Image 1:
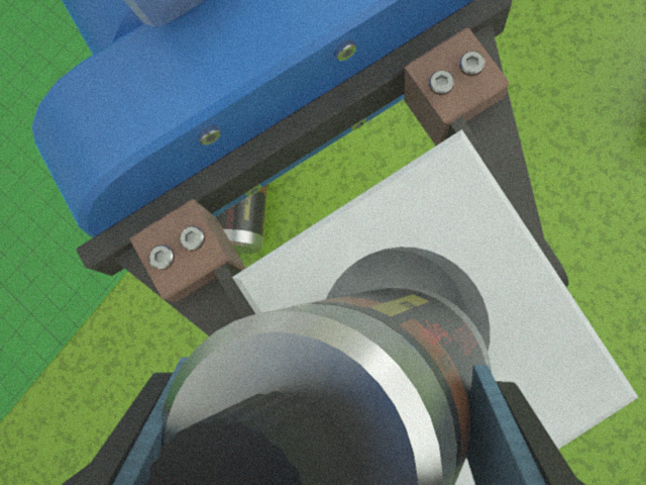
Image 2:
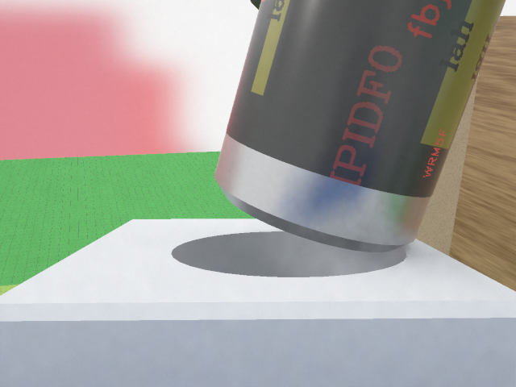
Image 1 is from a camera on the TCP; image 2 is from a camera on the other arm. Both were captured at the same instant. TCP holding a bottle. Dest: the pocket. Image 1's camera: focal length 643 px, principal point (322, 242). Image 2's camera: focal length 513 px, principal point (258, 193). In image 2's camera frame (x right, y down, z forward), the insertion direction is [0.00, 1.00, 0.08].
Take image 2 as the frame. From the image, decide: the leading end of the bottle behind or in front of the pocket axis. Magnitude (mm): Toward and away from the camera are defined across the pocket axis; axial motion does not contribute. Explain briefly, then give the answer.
Leading end at (310, 213), pocket at (287, 249)
Gap along the axis ≈ 4.6 mm
Pushed straight in, it lands at (310, 242)
Its miss has a component of 7.1 px away from the viewer
Scale that way ≈ 1.21 px/mm
Offset = 7.1 / 1.21 = 5.9 mm
Answer: 5.9 mm behind
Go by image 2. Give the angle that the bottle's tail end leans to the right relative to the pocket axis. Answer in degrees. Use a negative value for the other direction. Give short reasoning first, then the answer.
Leading end at (310, 213)
20 mm back along its center line: (350, 87)
If it were straight, that would be at (311, 83)
The difference has a component of 38.8 px to the right
At about 6.72 px/mm, that's 38.8 / 6.72 = 5.8 mm
Its tail end leans asin(5.8 / 20) = 17° that way, so its leading end points to the left
Answer: 17
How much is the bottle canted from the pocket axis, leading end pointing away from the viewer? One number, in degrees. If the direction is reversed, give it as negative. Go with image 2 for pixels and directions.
8
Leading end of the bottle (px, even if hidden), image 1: (405, 370)
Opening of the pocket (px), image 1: (404, 332)
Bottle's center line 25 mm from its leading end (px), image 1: (370, 398)
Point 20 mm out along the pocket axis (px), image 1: (417, 344)
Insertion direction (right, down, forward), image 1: [0.02, 0.04, 1.00]
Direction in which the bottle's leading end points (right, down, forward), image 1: [0.33, 0.02, 0.94]
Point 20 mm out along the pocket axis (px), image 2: (287, 111)
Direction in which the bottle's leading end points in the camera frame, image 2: [-0.27, 0.93, 0.23]
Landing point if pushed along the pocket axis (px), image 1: (402, 367)
